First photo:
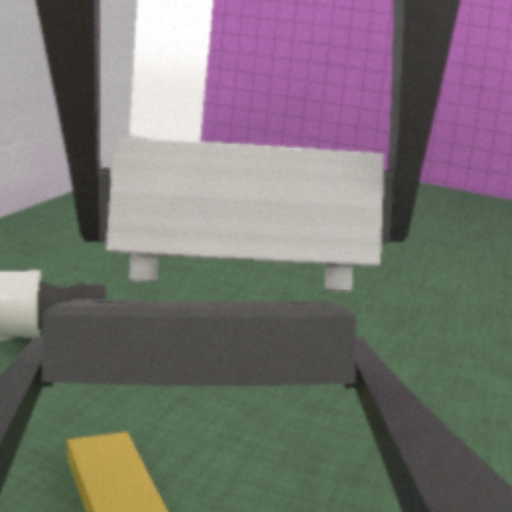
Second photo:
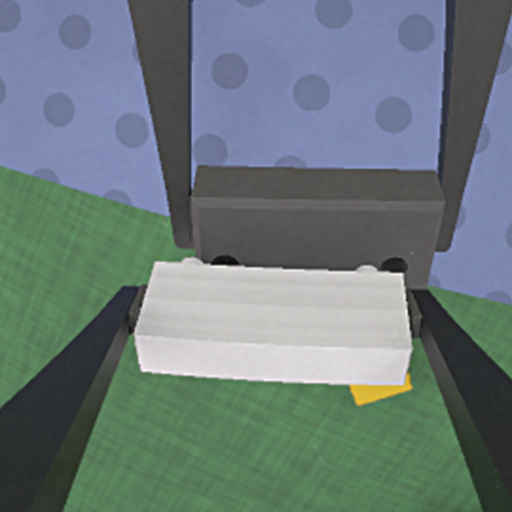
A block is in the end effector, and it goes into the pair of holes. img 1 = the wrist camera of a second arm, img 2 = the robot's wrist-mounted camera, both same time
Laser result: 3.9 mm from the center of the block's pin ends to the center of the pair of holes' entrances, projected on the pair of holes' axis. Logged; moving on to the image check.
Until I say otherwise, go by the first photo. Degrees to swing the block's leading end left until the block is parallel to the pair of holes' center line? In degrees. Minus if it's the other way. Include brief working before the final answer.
Leading end at (241, 287)
30 mm back along its center line: (248, 158)
If it were straight, that would be at (241, 158)
The difference has a component of 6.8 px right
At about 4.28 px/mm, that's 6.8 / 4.28 = 1.6 mm
Its back end leans asin(1.6 / 30) = 3° that way, so its leading end points left
Answer: -3
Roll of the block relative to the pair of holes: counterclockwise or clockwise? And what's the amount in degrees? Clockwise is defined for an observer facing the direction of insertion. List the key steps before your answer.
Across its leading end, its midline runs from (129, 280) to (350, 291)
Matched to the pair of holes, that would run from (129, 280) to (351, 291)
So it's rolled about 1° counterclockwise
Answer: counterclockwise, 1°
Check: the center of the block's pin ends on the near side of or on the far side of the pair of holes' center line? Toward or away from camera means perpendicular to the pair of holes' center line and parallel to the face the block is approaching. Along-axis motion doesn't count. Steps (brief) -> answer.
The first photo: leading end at (241, 287), pair of holes at (205, 303)
The second photo: leading end at (279, 269), pair of holes at (310, 267)
Let g be the gap along the axis, d the offset away from the first photo's camera, and s the offset to the right in the first photo
s ≈ 8.4 mm
In the first photo it looks 3.8 mm out along the axis: 1.0 g + 0.04 d = 3.8
In the second photo it looks 0.3 mm out along the axis: 0.68 g + 0.73 d - 0.09 s = 0.3
Solving: g = 3.9 mm, d = -2.2 mm
Answer: near side
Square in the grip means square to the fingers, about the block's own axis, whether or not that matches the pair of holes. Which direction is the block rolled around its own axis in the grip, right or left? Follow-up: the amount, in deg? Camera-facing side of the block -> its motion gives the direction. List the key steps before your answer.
Across its leading end, its midline runs from (129, 280) to (350, 291)
Square in the fingers, that would run from (129, 280) to (350, 291)
So it's rolled about 0°
Answer: 0°
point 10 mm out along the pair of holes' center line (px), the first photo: (205, 260)
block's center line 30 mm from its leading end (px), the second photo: (272, 357)
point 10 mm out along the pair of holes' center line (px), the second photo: (311, 293)
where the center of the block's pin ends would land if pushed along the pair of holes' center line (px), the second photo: (279, 259)
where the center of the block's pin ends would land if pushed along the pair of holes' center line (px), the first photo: (241, 304)
